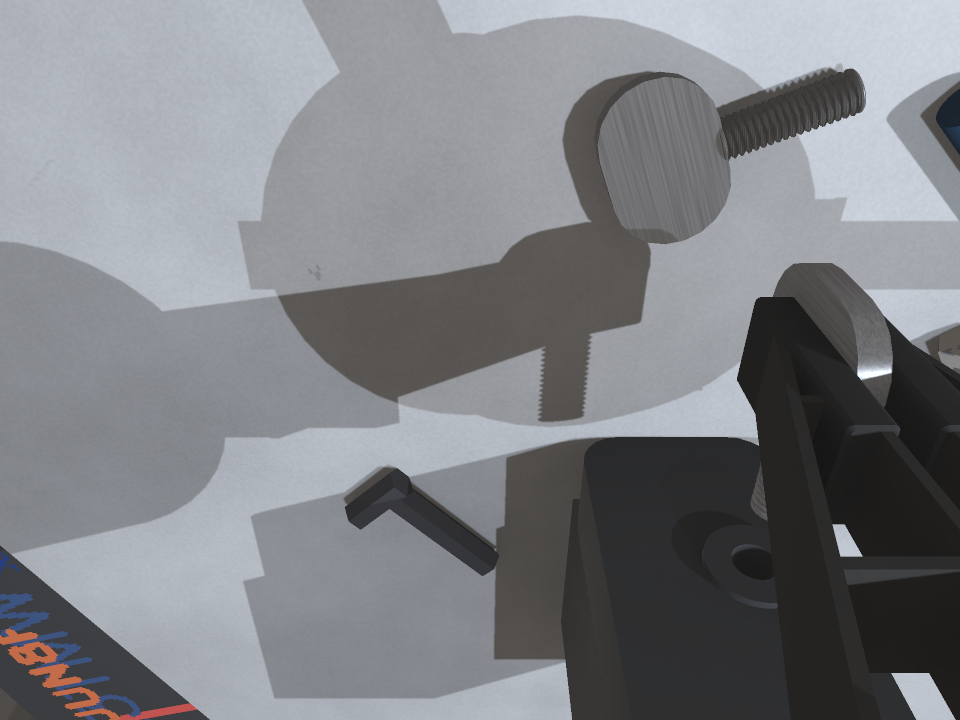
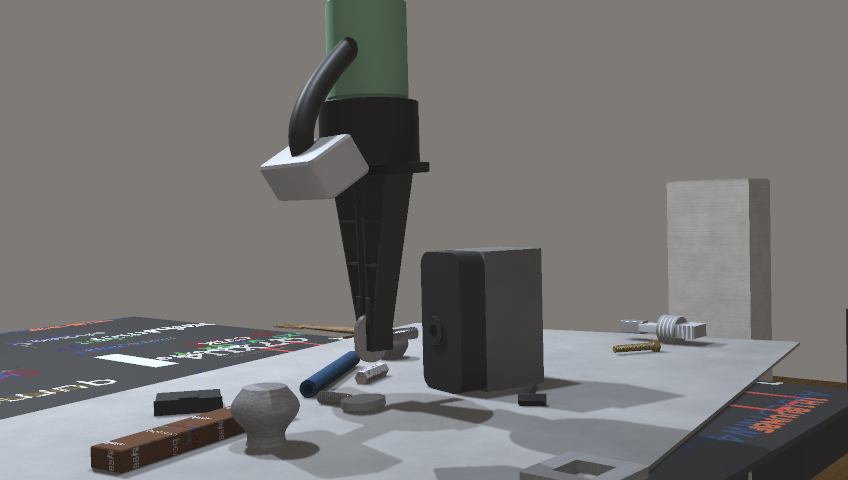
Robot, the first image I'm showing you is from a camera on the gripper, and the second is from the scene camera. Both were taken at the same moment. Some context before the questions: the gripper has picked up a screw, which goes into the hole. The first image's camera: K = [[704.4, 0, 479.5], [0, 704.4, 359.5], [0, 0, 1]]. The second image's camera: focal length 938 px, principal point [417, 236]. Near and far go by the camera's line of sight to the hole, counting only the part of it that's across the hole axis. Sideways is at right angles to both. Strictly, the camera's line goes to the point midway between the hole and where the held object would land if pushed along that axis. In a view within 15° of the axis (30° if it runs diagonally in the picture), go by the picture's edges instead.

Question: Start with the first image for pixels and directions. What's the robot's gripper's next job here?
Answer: It's lined up and straight, so slide it straight in.
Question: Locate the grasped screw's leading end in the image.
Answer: [772, 508]
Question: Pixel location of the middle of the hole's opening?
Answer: [755, 561]
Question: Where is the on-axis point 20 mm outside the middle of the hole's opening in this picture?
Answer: [779, 482]
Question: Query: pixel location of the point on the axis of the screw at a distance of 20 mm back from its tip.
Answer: [799, 419]
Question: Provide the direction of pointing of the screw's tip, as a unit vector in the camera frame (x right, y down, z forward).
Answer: [0.00, 0.84, 0.54]
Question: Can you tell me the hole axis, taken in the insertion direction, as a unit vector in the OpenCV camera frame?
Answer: [0.00, 0.84, 0.54]
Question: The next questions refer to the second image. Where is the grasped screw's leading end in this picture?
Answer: [415, 332]
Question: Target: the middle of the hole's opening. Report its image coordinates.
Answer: [433, 330]
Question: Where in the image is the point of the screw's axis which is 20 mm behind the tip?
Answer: [389, 335]
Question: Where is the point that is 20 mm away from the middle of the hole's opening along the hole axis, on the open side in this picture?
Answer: [407, 333]
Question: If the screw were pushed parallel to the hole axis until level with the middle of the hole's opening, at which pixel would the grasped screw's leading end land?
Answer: [433, 330]
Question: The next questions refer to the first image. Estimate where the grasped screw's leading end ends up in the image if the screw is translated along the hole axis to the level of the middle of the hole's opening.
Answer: [756, 561]
